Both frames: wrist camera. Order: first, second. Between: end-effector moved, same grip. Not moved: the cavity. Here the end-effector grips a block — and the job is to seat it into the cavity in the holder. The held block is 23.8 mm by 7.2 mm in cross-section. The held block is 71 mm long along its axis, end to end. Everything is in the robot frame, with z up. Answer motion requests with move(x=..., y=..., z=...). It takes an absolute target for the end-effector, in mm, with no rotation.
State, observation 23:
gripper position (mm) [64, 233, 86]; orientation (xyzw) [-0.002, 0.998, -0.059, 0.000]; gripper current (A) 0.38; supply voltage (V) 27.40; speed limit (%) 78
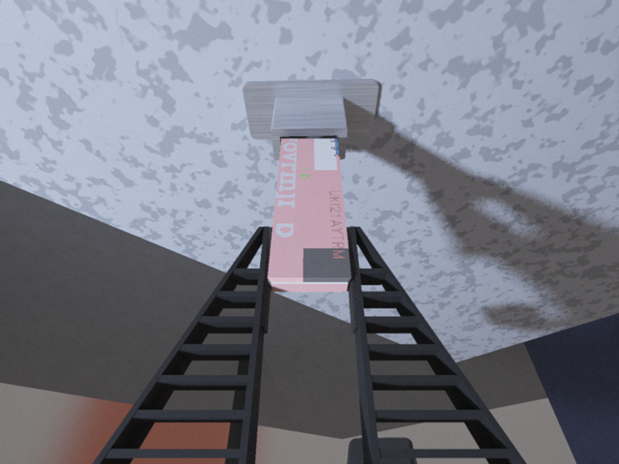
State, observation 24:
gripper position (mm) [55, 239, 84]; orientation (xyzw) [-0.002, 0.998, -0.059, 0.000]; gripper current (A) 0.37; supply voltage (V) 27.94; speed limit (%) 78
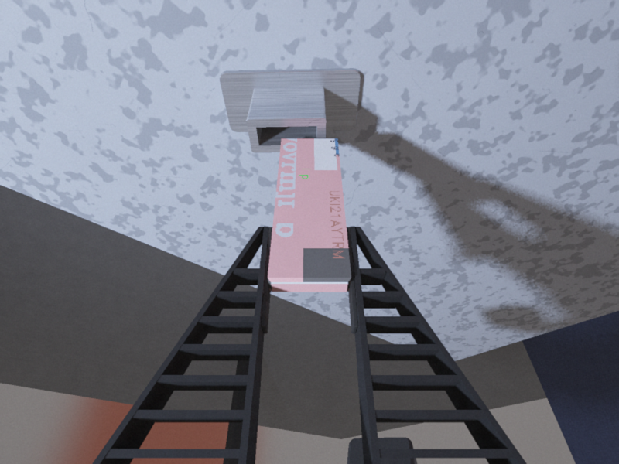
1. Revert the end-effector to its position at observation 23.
move(x=64, y=233, z=86)
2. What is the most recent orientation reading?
[-0.002, 0.998, -0.059, 0.000]
